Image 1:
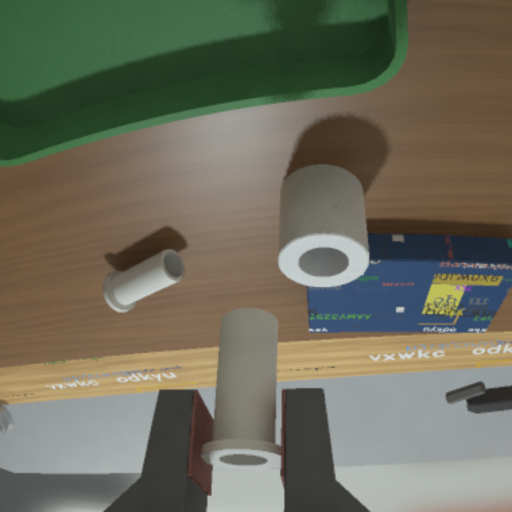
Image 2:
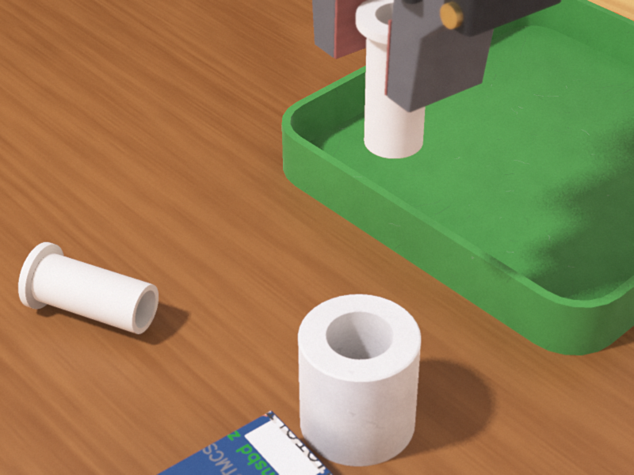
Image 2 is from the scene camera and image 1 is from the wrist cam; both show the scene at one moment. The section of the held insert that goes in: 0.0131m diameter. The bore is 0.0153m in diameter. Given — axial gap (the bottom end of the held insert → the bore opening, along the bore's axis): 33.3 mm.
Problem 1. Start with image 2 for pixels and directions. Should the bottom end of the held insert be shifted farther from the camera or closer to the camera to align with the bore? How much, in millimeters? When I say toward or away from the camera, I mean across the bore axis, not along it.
closer, 28.2 mm

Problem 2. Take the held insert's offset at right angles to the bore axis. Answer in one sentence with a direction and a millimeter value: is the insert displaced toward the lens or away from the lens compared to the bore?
It is displaced 28.2 mm away from the lens.

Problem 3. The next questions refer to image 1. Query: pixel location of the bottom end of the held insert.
(249, 322)

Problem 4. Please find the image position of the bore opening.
(323, 262)

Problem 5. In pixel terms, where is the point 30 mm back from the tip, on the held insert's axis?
(243, 450)

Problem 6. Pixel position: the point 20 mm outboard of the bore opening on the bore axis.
(325, 320)

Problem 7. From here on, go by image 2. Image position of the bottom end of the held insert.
(393, 140)

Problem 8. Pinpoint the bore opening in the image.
(359, 335)

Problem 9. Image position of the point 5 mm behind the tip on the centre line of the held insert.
(394, 122)

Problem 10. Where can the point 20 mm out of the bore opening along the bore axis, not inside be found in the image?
(361, 268)

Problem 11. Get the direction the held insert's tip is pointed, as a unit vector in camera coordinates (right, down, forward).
[0.01, 0.76, 0.65]

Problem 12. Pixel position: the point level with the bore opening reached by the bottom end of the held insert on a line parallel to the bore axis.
(388, 253)

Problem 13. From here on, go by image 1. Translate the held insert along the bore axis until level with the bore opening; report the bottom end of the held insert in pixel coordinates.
(256, 213)
